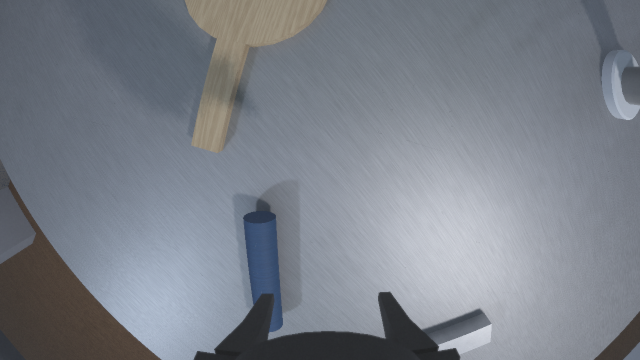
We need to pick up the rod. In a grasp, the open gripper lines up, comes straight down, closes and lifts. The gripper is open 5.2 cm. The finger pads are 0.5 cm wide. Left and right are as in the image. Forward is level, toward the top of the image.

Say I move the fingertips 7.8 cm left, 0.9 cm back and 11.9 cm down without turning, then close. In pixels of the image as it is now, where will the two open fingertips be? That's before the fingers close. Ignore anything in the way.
(211, 218) and (266, 219)

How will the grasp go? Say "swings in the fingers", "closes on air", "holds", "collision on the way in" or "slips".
collision on the way in

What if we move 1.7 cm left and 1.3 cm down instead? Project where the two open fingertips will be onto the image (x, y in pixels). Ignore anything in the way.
(246, 280) and (342, 281)

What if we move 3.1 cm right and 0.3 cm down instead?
(335, 295) and (433, 288)
